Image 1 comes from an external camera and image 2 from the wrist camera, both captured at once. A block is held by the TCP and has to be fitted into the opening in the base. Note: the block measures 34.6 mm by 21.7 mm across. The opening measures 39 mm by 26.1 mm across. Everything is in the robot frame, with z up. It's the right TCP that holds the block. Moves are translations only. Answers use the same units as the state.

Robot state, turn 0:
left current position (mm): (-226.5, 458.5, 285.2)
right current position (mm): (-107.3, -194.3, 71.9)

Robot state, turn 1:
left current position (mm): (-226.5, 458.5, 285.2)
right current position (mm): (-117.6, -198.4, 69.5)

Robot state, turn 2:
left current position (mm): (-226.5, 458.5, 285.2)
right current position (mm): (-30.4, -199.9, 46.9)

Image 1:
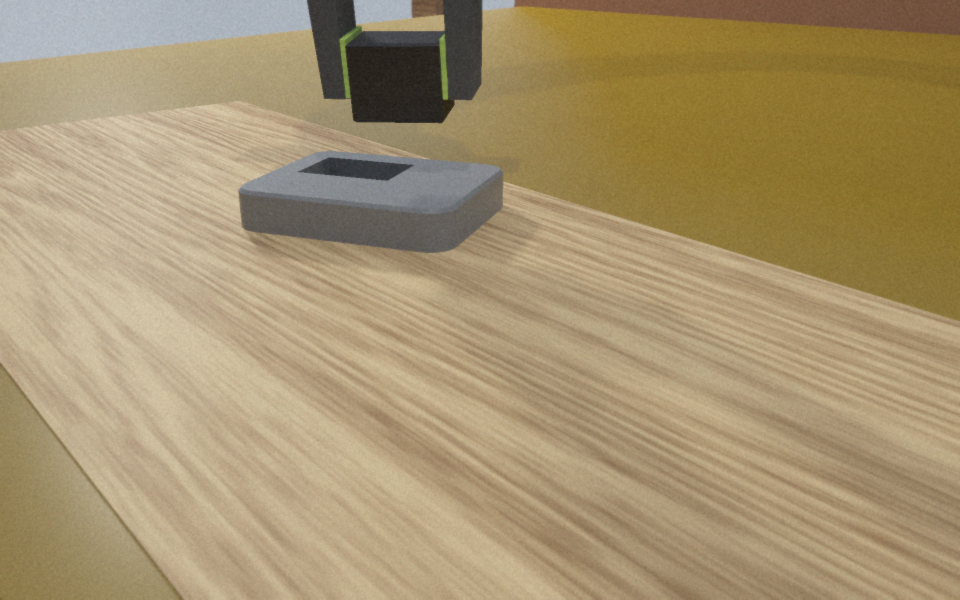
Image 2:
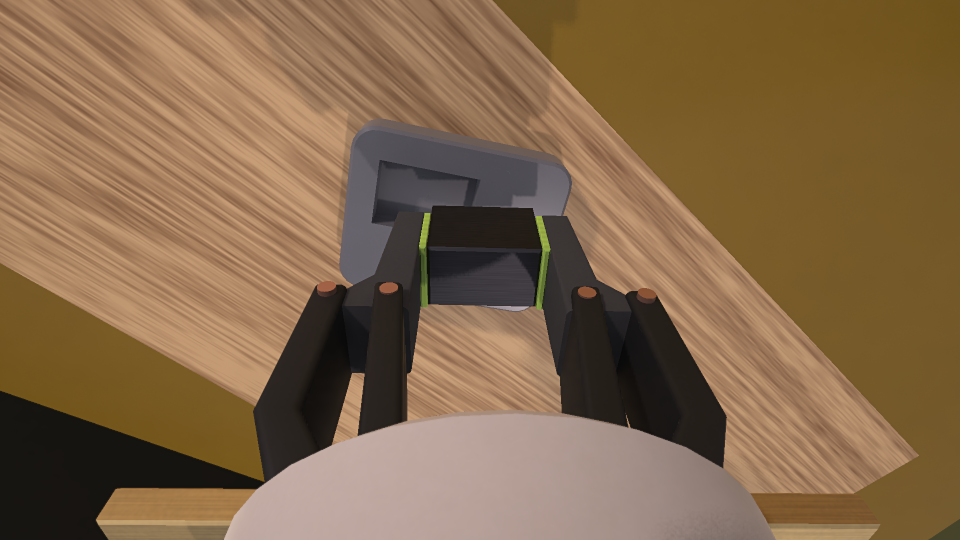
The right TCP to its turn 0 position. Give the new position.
(-107.3, -194.3, 71.9)
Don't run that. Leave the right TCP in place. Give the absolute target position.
(-30.4, -199.9, 46.9)
